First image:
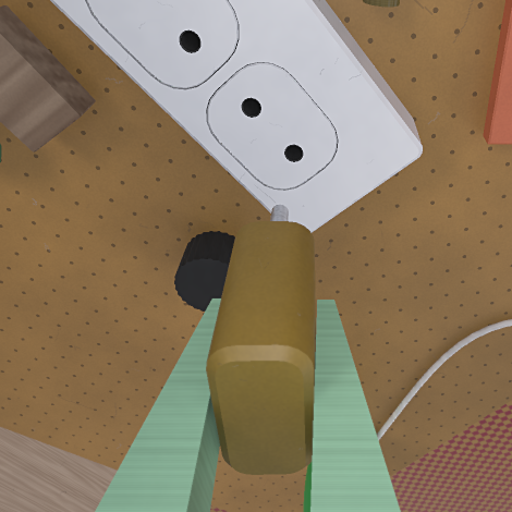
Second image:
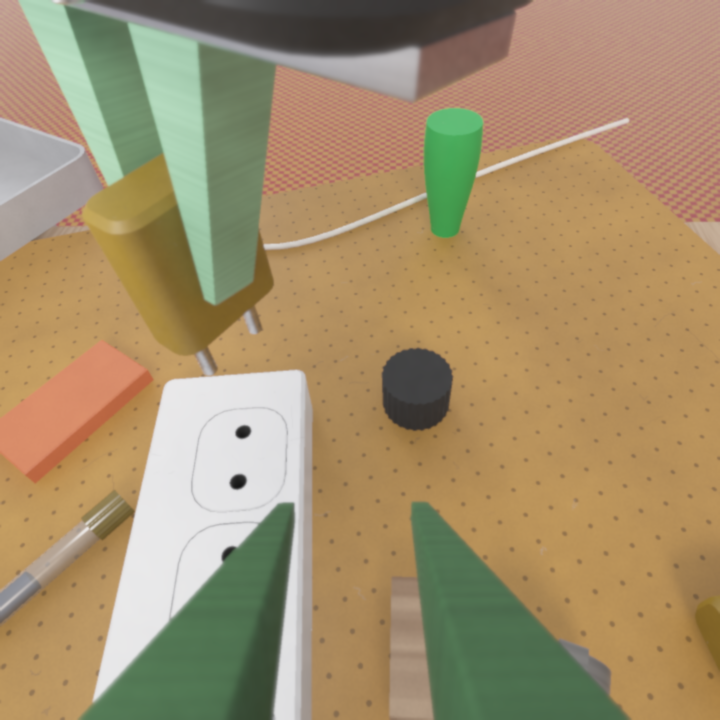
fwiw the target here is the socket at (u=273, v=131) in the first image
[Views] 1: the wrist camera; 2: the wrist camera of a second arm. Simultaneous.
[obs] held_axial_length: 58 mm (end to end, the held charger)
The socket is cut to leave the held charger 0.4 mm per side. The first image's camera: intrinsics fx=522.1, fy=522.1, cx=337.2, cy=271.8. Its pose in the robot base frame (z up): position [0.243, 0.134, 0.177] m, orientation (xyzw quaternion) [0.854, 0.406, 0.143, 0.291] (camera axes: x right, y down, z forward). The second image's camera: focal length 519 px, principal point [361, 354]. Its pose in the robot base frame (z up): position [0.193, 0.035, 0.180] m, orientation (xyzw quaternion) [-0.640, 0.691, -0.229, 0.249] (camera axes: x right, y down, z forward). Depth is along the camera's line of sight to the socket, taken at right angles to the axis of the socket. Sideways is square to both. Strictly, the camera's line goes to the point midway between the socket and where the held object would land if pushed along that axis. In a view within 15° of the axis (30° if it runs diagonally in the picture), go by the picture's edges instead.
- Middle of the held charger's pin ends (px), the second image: [234, 349]
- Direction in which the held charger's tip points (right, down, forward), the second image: [0.08, 0.63, 0.77]
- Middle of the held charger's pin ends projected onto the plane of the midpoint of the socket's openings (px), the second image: [260, 418]
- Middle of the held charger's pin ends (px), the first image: [281, 242]
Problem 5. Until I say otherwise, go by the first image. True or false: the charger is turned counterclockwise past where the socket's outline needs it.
False
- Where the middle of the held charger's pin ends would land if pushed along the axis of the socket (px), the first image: [291, 174]
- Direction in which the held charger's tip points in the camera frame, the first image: [-0.03, -0.60, 0.80]
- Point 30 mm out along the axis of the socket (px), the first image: [262, 176]
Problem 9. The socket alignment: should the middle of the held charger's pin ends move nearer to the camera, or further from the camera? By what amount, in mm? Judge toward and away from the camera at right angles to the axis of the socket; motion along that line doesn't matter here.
13.4 mm nearer
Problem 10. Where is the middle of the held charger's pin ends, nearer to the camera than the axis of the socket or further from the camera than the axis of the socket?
Further
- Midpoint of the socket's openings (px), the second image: [240, 455]
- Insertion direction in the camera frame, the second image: [0.05, 0.63, 0.77]
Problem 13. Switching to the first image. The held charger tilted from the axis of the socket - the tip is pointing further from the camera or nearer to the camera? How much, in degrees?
1.4° further
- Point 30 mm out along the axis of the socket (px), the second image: [217, 407]
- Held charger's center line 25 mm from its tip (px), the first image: [275, 302]
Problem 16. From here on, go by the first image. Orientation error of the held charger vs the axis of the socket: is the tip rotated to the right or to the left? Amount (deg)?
1.1° left
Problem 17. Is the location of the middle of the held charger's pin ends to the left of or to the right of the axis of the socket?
Right
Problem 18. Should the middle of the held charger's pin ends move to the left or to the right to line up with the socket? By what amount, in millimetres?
7.9 mm left
